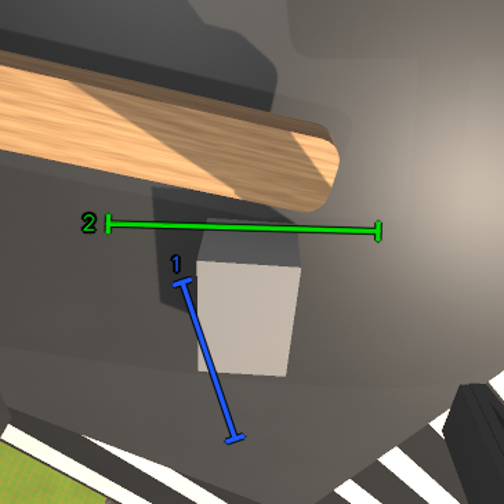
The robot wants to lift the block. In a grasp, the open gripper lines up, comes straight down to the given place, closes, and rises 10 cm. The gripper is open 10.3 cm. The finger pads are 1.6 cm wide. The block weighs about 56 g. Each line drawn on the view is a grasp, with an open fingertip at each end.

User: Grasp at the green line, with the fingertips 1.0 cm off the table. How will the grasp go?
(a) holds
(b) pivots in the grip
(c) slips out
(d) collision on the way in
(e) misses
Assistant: a
